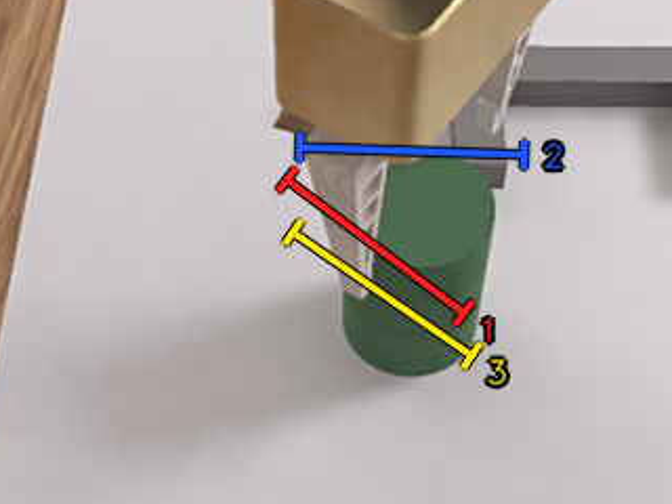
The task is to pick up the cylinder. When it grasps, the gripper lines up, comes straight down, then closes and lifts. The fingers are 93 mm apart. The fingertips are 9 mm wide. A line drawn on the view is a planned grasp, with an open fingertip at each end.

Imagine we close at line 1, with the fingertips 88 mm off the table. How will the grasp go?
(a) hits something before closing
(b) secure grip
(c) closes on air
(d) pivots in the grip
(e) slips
c
